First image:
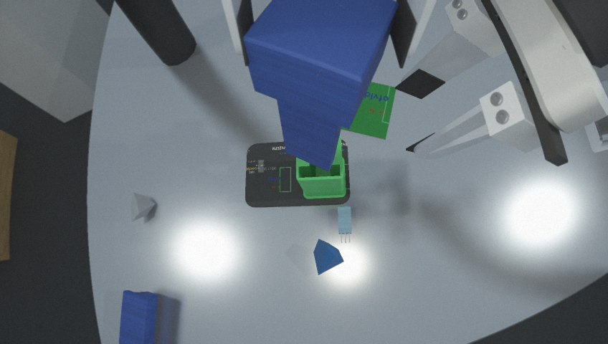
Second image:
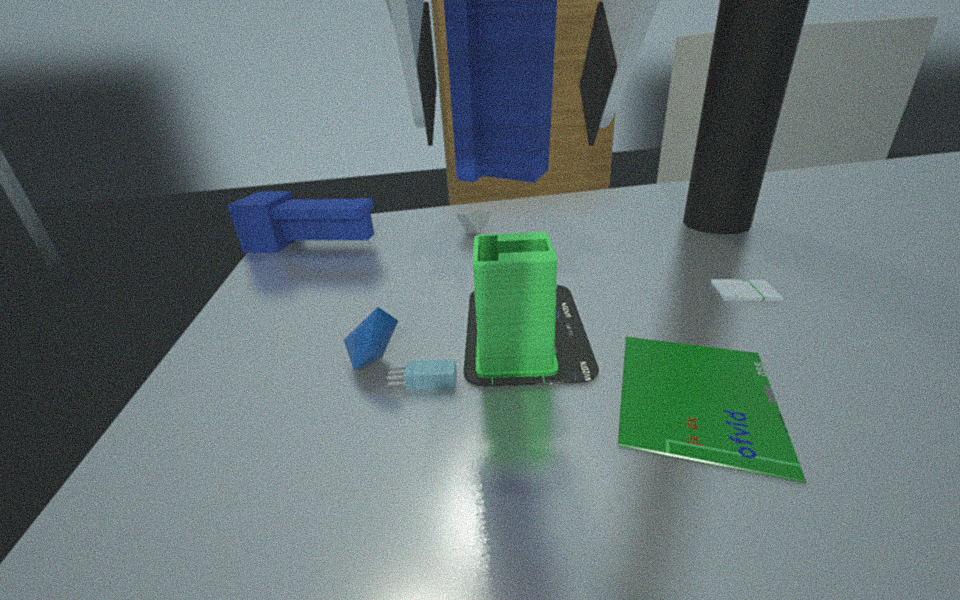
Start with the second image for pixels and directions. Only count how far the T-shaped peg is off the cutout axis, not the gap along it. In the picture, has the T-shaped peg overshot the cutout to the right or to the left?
It has overshot to the left.
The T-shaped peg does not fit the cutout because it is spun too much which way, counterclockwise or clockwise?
clockwise
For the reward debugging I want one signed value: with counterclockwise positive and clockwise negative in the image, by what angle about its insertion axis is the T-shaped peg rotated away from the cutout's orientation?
-26°
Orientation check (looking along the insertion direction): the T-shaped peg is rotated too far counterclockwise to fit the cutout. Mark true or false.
False
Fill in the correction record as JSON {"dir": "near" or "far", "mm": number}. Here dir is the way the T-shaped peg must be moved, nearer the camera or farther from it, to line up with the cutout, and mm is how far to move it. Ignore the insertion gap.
{"dir": "far", "mm": 1.4}
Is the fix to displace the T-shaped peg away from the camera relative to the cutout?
Yes
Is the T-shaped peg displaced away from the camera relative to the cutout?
No
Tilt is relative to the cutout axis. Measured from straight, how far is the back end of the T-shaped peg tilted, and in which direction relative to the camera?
7°, toward the camera
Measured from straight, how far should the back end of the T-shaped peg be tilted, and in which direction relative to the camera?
7°, away from the camera
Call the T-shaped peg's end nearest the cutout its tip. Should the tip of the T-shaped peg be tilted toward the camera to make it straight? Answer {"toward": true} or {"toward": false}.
{"toward": true}
